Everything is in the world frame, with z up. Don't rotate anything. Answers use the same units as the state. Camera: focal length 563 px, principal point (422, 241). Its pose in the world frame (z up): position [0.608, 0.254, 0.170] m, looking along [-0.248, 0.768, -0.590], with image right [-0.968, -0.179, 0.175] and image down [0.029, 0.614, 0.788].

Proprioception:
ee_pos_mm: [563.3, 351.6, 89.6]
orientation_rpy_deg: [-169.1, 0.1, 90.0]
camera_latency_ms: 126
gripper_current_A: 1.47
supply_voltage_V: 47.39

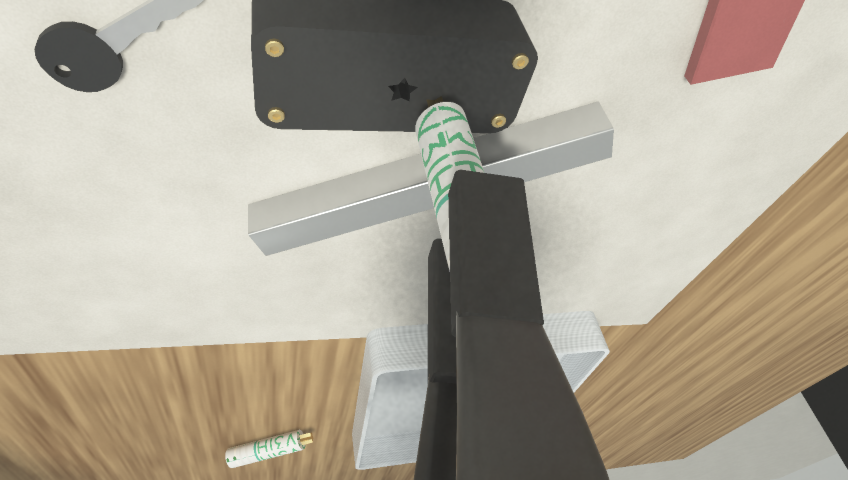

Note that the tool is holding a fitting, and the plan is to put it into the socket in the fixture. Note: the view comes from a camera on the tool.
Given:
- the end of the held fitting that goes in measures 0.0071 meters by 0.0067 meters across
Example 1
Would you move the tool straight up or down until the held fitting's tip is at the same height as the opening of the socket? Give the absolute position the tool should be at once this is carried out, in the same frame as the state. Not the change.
[563.3, 351.6, 89.4]

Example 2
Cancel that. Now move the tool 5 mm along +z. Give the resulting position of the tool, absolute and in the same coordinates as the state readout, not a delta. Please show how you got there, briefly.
Now at [563.3, 351.6, 89.6]
Move by [0.0, 0.0, 5.0]
x: 563.3 + 0.0 = 563.3
y: 351.6 + 0.0 = 351.6
z: 89.6 + 5.0 = 94.6
Answer: [563.3, 351.6, 94.6]
